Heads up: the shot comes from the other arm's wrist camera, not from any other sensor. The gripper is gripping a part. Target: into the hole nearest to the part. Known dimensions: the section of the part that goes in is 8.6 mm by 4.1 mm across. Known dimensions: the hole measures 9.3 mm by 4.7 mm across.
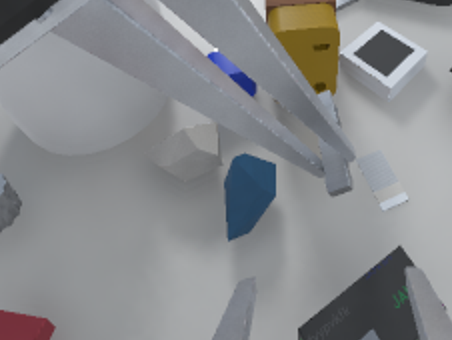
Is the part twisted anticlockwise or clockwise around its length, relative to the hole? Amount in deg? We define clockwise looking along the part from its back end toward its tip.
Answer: Unclear from this view: probably between 19° anticlockwise and 60° anticlockwise. I'd look again from closer, or from another side.

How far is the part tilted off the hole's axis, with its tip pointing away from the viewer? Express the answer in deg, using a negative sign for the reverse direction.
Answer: -5

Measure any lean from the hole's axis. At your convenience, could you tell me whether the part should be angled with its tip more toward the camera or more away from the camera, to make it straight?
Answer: Away

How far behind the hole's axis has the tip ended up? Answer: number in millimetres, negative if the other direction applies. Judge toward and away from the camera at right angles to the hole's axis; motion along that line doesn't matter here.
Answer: 0
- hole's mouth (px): (321, 47)
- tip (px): (323, 94)
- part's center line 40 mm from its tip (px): (338, 180)
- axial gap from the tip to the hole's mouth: 29 mm
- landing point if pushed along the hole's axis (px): (314, 49)
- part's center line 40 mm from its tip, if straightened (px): (338, 176)
